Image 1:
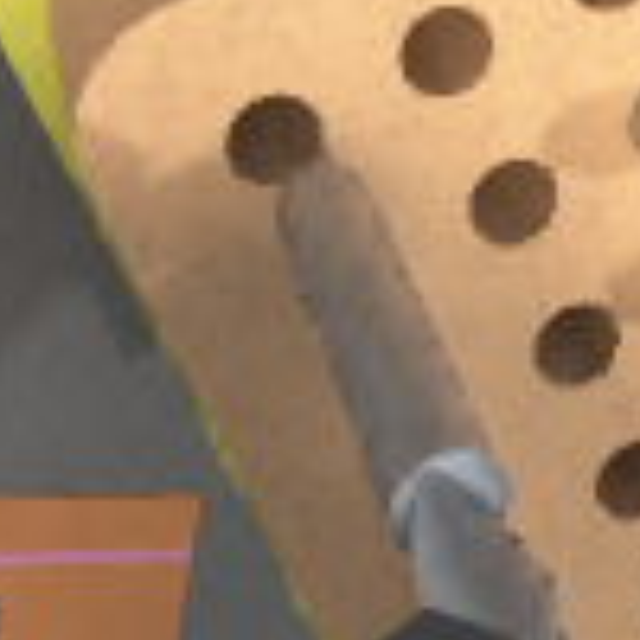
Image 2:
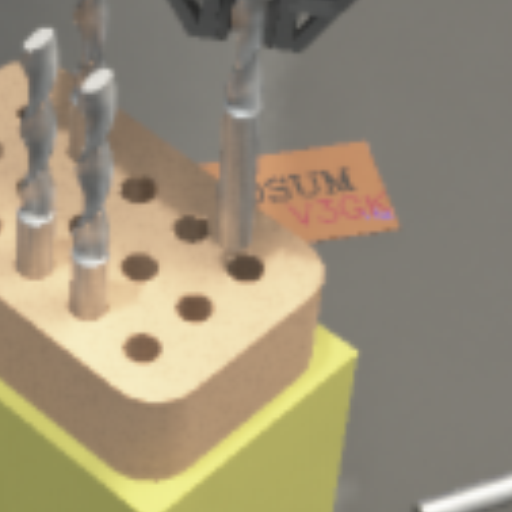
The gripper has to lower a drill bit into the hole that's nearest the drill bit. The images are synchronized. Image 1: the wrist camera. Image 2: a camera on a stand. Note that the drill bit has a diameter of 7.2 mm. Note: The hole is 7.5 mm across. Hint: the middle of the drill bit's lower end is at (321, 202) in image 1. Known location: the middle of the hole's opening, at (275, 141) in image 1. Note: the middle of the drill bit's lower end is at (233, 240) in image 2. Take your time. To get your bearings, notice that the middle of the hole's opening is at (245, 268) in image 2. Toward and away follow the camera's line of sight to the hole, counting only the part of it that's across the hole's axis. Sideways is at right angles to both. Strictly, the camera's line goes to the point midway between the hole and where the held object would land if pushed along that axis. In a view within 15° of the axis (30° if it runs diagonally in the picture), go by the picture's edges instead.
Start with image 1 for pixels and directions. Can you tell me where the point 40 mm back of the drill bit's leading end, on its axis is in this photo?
(469, 551)
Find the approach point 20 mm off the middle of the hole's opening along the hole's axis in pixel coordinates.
(329, 266)
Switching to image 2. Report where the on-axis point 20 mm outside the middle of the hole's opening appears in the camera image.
(252, 198)
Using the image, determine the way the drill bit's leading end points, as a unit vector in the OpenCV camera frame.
[-0.01, 0.69, 0.72]
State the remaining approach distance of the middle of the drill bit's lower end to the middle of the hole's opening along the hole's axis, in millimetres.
6.7 mm
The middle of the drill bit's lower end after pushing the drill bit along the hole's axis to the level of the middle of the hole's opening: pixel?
(231, 263)
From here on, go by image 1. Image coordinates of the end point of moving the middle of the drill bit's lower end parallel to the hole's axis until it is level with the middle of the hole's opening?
(303, 163)
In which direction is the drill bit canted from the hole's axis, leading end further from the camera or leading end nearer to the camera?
nearer
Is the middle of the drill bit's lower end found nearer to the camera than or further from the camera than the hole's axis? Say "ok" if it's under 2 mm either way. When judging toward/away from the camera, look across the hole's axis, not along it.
further
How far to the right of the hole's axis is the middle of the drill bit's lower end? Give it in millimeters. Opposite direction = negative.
1.2
